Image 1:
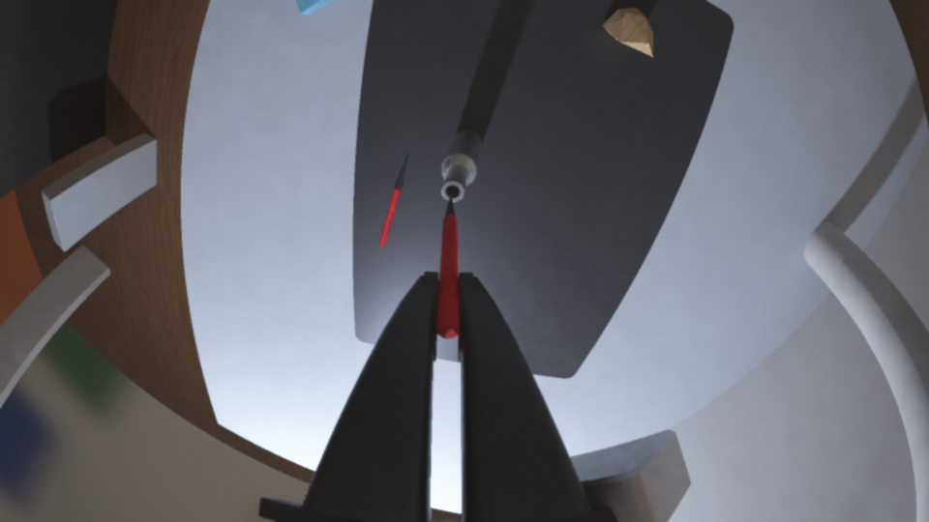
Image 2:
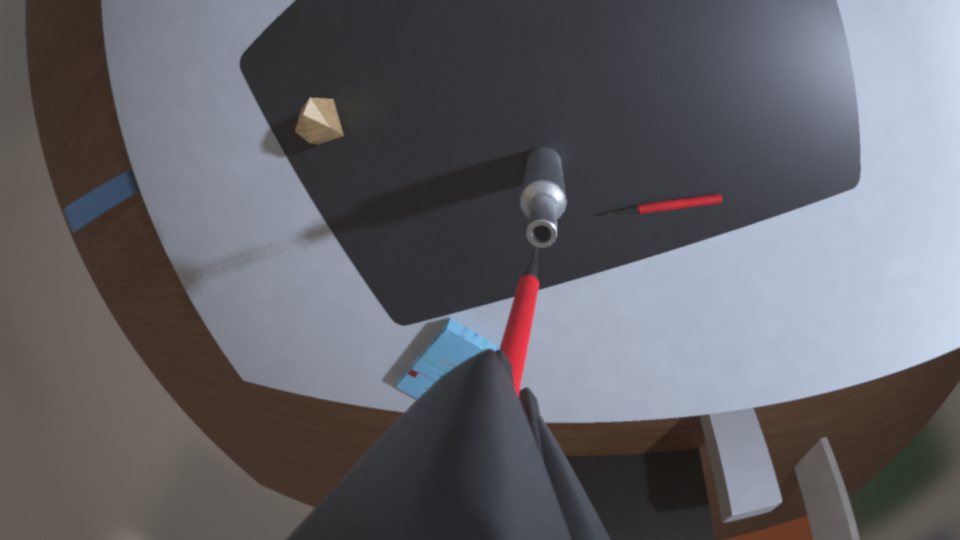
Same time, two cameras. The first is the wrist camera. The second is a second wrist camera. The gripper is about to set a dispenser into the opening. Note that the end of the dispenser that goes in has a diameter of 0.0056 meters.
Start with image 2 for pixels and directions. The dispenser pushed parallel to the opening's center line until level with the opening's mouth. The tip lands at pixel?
(537, 236)
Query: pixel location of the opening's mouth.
(541, 234)
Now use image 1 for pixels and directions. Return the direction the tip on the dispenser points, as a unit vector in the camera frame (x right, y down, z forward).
[-0.02, -0.57, 0.82]
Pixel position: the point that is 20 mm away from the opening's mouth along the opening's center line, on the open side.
(448, 206)
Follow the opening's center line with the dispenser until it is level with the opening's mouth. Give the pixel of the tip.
(452, 188)
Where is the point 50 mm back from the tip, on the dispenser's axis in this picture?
(449, 243)
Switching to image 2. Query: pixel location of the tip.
(536, 247)
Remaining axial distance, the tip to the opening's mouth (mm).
10.3 mm
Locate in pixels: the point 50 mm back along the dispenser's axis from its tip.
(520, 319)
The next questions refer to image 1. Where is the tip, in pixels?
(450, 195)
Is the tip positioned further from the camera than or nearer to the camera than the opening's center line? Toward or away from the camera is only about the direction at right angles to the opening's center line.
Nearer
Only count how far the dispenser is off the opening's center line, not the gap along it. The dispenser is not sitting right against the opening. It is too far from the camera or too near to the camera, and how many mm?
Too near to the camera, by 2.1 mm.
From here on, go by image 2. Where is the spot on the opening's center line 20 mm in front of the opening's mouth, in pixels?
(540, 258)
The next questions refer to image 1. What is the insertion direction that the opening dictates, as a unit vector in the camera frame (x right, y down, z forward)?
[0.08, -0.56, 0.82]
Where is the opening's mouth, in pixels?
(452, 191)
